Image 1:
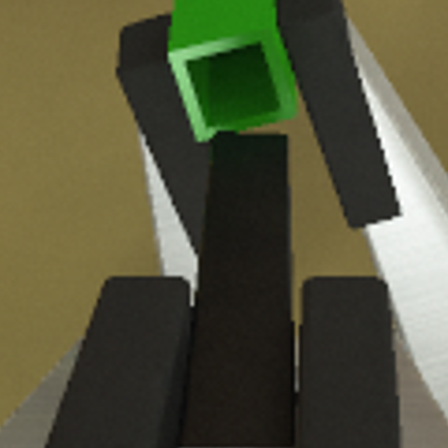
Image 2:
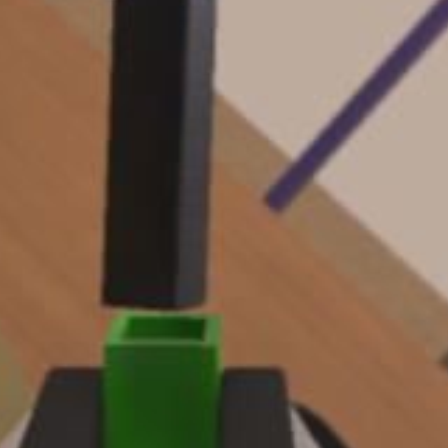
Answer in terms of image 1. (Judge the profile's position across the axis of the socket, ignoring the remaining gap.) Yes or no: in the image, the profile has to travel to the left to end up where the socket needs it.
Yes
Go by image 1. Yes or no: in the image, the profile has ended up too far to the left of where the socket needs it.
No
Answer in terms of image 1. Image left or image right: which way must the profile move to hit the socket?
Image left
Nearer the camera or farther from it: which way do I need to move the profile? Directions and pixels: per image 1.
Nearer the camera.
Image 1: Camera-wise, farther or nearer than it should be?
Farther
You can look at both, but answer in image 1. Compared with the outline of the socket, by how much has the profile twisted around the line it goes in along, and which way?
Clockwise, 18°.
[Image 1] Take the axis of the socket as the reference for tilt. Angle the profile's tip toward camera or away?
toward
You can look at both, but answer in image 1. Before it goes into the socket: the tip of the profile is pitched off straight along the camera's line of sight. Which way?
Away from the lens
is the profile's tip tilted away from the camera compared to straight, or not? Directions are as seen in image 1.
yes
